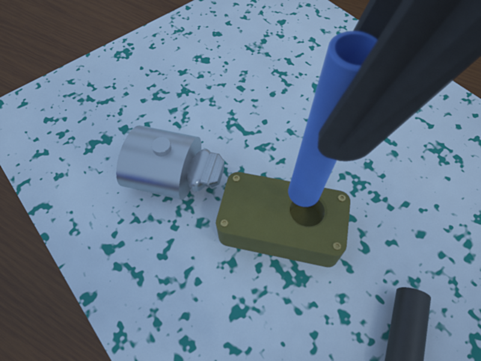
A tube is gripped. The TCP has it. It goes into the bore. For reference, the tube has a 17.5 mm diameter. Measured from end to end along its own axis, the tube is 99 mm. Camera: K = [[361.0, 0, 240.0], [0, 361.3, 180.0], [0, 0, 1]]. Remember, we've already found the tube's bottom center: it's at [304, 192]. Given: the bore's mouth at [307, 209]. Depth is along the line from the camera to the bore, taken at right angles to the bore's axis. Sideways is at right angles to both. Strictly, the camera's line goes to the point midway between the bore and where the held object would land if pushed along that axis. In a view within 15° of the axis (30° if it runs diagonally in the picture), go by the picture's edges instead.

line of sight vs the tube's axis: 28 degrees
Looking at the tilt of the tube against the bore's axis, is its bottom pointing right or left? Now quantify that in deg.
left, 2 degrees
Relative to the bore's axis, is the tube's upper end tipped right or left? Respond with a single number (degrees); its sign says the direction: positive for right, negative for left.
+2
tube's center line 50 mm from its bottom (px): [323, 140]
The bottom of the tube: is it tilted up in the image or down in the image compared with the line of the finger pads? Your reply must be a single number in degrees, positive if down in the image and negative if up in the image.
-1
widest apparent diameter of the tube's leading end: 32 px
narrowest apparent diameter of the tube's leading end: 28 px
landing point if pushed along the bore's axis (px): [299, 208]
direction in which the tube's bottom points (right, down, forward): [-0.01, 0.47, 0.88]
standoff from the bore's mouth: 21 mm
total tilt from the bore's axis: 2 degrees
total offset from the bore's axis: 5 mm
